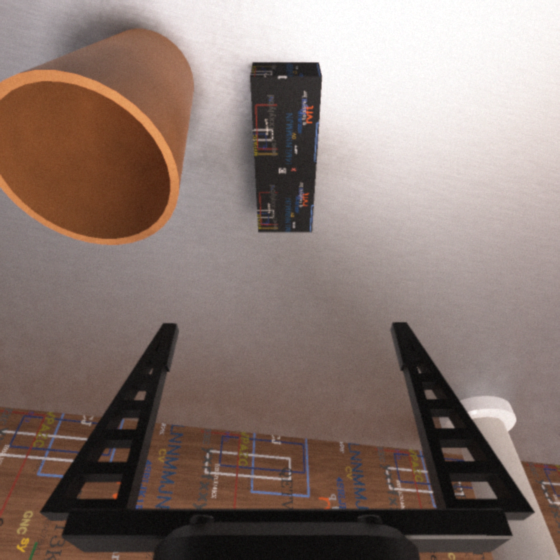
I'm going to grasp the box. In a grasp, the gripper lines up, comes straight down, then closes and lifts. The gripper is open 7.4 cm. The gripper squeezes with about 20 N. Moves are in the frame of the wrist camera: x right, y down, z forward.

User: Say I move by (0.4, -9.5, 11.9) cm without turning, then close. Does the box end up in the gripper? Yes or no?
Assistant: Yes

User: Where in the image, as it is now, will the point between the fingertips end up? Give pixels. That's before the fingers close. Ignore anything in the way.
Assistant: (288, 158)

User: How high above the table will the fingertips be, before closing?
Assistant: 1.6 cm
